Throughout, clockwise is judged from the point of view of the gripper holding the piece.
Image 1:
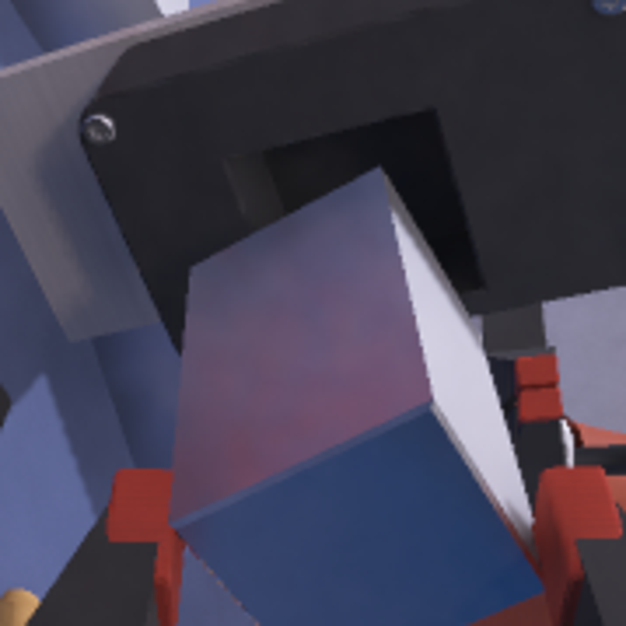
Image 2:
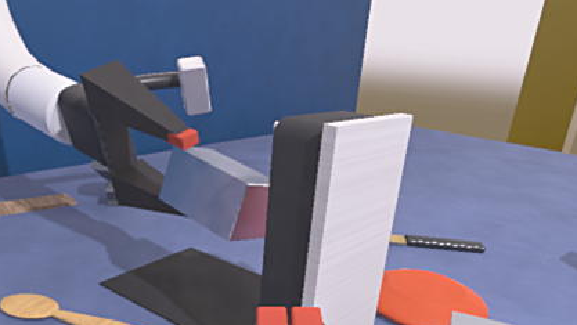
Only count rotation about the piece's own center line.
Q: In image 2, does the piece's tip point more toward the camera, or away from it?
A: Toward
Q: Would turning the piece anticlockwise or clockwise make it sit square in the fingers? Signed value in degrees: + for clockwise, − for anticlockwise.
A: 30
